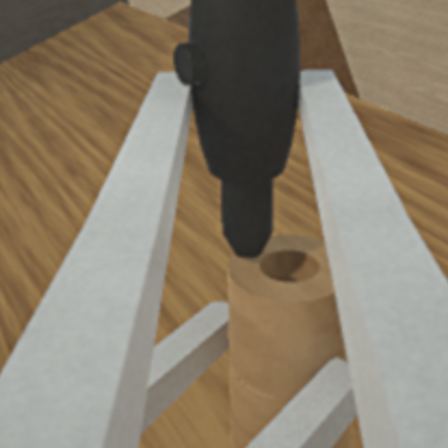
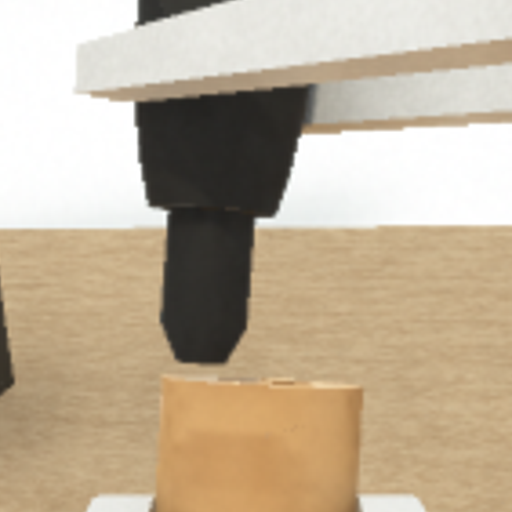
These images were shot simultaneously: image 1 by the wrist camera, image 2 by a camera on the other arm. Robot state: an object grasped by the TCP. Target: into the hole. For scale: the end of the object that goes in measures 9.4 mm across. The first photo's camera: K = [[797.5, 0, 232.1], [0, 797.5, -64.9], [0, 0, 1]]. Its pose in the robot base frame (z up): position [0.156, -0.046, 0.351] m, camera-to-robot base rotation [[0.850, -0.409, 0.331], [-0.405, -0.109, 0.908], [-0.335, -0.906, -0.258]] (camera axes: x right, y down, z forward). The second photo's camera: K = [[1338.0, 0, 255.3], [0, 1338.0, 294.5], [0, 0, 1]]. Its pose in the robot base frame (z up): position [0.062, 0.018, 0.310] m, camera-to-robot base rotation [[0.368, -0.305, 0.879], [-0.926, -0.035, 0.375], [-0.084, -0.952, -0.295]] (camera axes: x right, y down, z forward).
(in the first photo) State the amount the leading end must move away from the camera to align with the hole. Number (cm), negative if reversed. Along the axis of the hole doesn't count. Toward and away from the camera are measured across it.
-0.18

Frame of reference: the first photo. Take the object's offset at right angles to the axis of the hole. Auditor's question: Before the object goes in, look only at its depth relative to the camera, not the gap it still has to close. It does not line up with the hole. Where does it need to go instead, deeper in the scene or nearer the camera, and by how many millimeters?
Nearer the camera, 1.8 mm
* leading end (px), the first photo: [248, 250]
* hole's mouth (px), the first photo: [289, 265]
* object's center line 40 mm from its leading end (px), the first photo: [244, 35]
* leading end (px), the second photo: [200, 362]
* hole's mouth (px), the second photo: [262, 381]
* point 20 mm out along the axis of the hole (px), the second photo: [271, 199]
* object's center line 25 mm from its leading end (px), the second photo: [218, 129]
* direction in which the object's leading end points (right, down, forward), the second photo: [-0.07, 1.00, 0.00]
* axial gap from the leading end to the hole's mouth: 0.18 cm
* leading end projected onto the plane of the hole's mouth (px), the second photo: [199, 379]
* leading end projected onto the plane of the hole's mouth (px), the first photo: [248, 260]

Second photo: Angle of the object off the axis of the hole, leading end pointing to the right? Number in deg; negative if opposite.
-1

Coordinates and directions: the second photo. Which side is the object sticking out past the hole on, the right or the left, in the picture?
left

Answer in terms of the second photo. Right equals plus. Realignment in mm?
6.7 mm
